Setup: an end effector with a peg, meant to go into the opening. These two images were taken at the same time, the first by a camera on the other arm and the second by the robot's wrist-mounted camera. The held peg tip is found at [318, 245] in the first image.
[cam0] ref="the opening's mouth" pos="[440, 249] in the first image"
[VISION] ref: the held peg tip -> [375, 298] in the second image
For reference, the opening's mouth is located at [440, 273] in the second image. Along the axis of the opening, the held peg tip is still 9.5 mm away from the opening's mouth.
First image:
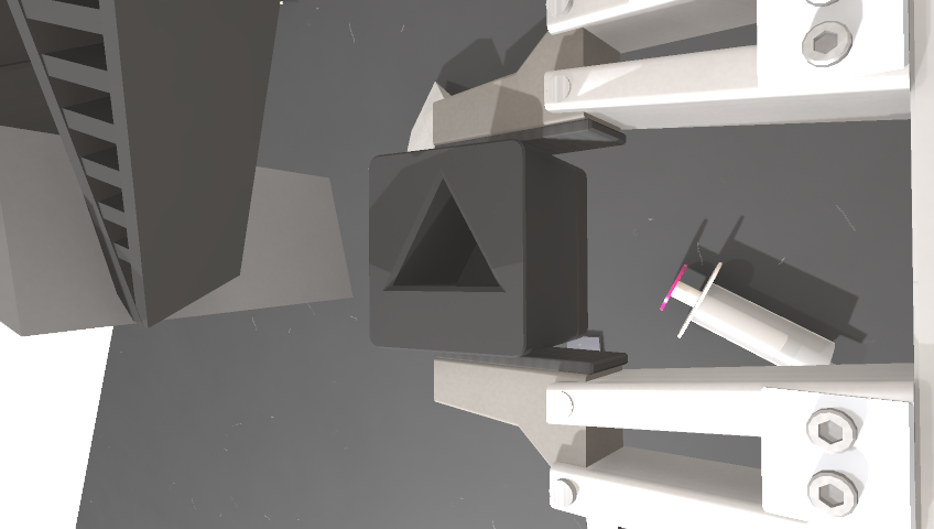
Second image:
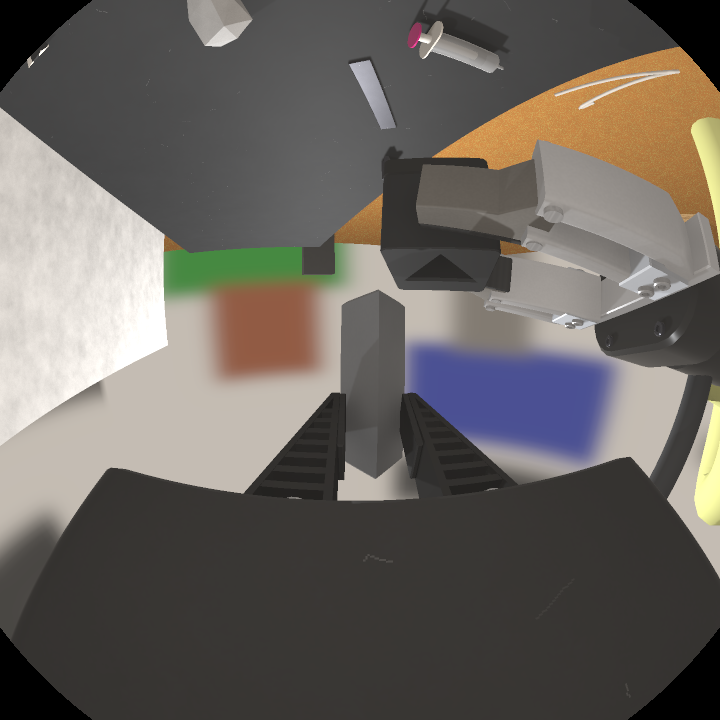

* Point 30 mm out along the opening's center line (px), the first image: [334, 243]
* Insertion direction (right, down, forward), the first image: [0.49, 0.01, 0.87]
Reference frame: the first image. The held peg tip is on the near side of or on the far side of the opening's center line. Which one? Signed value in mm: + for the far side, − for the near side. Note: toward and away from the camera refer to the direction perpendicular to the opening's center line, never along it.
22.4
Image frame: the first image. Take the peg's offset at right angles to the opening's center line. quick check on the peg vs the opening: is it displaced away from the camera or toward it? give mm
away from the camera, 22.4 mm
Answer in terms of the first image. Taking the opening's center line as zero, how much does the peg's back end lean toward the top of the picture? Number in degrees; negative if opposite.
-2
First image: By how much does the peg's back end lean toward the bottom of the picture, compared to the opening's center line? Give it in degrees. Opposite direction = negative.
2
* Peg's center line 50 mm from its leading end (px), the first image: [45, 244]
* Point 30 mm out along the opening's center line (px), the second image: [439, 361]
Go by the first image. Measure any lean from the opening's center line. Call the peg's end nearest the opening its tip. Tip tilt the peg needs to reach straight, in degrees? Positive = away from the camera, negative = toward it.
-3°
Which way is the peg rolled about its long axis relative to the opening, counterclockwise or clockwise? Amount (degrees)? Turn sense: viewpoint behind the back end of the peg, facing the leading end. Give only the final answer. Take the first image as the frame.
Clockwise, 18 degrees
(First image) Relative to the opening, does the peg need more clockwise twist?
No.
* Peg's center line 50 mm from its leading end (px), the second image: [373, 443]
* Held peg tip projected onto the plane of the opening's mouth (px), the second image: [376, 272]
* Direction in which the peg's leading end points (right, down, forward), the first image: [0.45, -0.02, 0.89]
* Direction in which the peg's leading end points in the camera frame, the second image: [0.01, -1.00, 0.03]
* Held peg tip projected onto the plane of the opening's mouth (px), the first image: [350, 247]
